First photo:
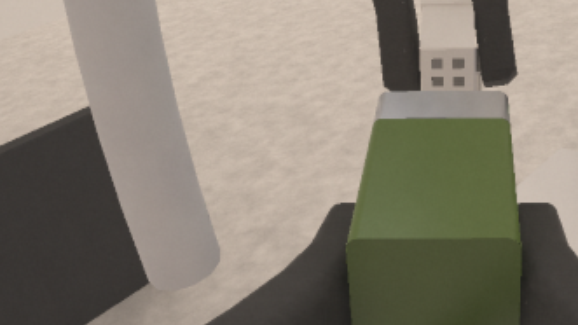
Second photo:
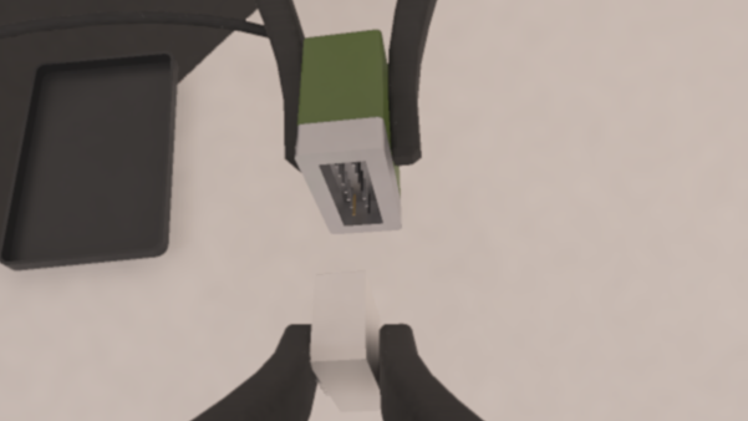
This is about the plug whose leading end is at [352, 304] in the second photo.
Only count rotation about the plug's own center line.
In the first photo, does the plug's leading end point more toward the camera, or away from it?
toward
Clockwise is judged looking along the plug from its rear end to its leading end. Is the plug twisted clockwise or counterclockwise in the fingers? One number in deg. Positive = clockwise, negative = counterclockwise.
-8
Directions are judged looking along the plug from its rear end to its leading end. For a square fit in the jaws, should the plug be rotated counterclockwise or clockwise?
clockwise
